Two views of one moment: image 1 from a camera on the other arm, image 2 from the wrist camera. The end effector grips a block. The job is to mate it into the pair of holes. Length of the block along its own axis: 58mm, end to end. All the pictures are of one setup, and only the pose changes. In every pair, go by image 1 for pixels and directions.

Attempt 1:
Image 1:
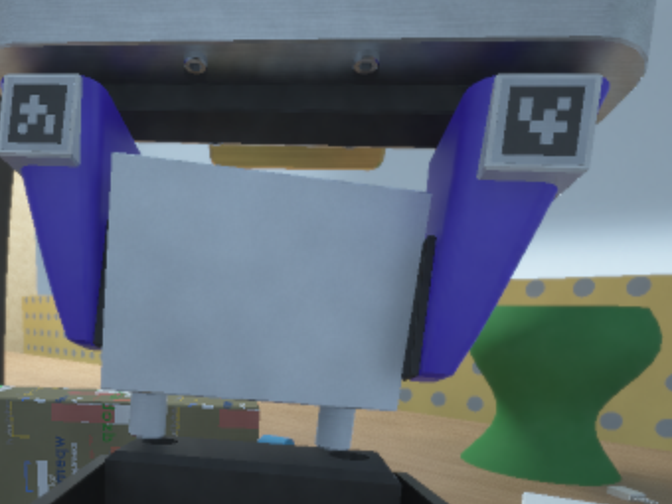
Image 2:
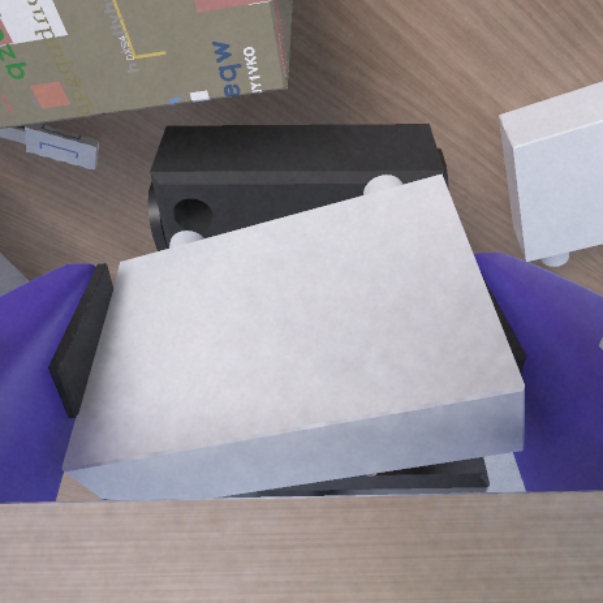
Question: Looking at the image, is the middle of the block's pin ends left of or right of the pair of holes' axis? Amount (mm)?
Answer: left, 2.5 mm
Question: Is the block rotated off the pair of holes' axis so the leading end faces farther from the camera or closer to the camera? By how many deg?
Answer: 0°
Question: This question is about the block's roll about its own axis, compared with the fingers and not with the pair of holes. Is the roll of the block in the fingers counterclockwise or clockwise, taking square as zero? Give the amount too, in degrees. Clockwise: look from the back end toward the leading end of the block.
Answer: counterclockwise, 17°

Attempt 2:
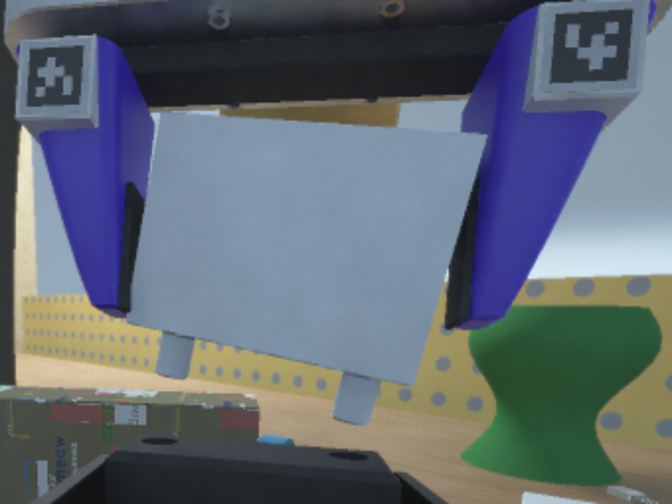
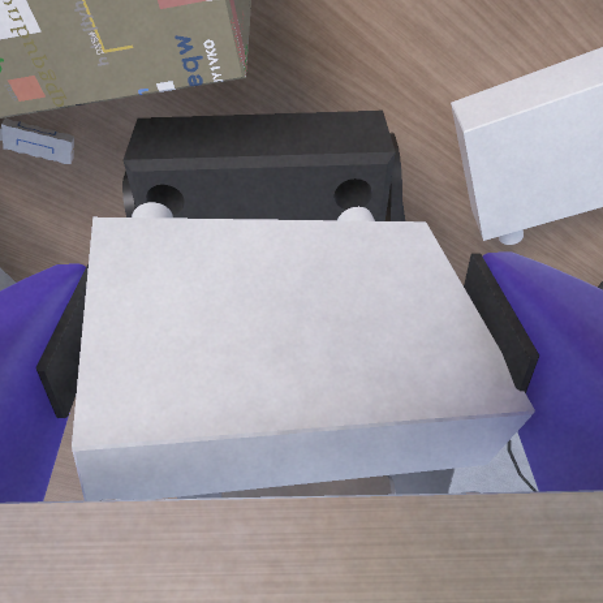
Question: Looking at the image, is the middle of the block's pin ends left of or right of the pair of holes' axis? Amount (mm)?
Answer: right, 0.2 mm
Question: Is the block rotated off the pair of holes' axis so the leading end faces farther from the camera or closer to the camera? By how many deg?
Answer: farther, 1°
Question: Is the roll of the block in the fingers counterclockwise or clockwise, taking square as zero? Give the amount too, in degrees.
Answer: clockwise, 11°

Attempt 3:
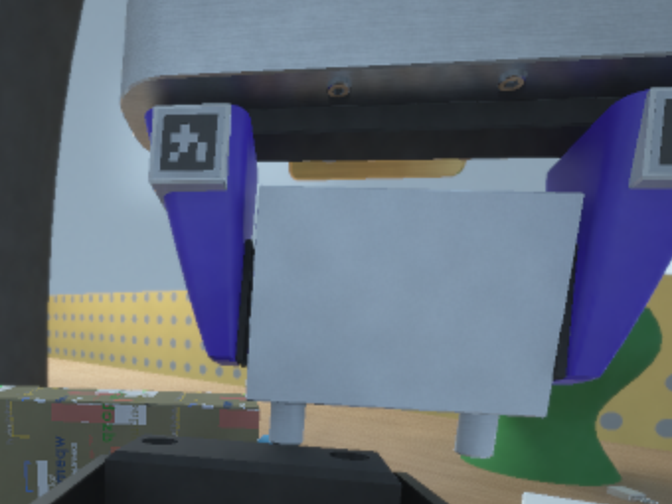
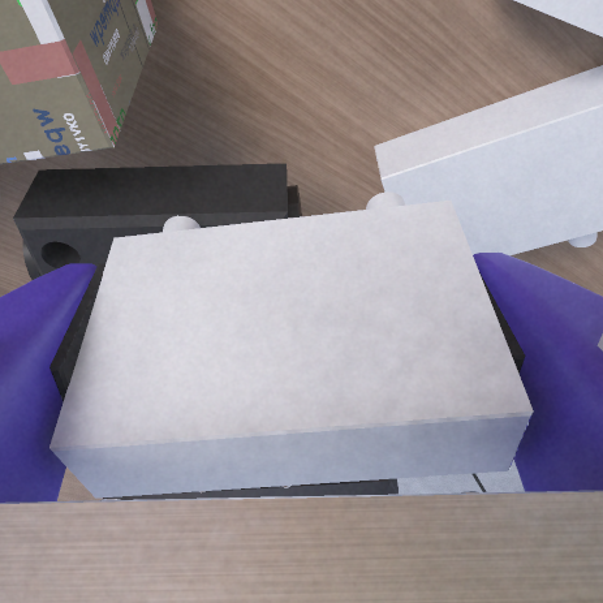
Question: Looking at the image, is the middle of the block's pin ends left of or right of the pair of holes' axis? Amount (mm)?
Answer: right, 29.8 mm
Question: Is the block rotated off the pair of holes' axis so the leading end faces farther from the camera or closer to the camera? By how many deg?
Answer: 0°
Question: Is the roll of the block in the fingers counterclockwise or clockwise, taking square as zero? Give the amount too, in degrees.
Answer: counterclockwise, 6°

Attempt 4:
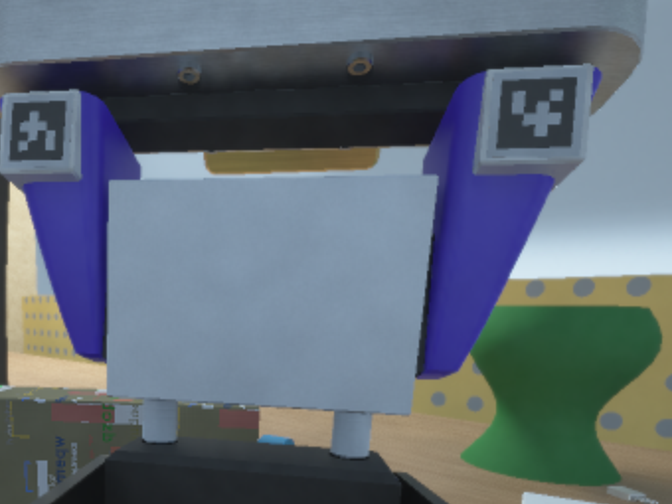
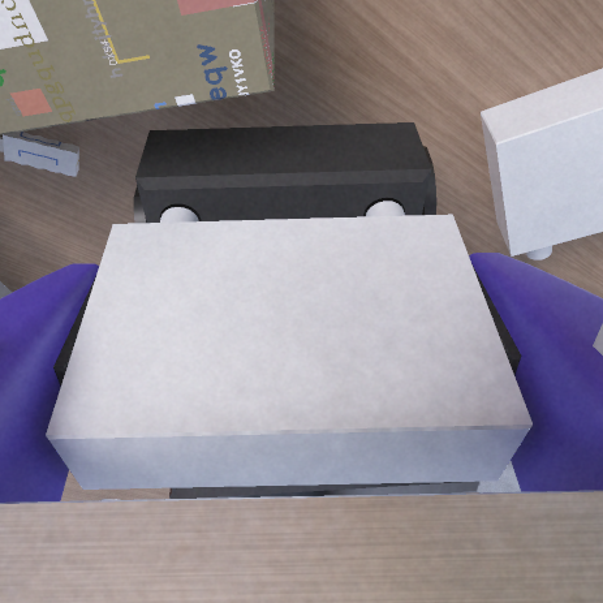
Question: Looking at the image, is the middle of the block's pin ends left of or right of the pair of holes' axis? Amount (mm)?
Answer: 0.0 mm
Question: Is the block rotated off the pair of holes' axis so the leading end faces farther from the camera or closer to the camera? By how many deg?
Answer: 0°
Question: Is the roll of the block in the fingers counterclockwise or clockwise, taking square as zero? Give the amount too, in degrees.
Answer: 0°
